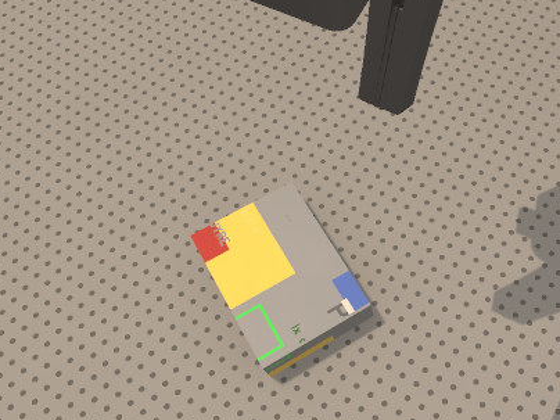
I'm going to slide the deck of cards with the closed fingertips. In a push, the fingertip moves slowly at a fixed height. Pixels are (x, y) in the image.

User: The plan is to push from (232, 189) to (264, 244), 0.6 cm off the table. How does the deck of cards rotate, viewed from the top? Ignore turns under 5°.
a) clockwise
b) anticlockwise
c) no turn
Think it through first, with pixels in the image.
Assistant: In the image, it goes mostly down.
The center of mass is at (281, 275).
The push's line passes through the center of mass.
Pushing down, through the center of mass, slides it with almost no turn.
Answer: c
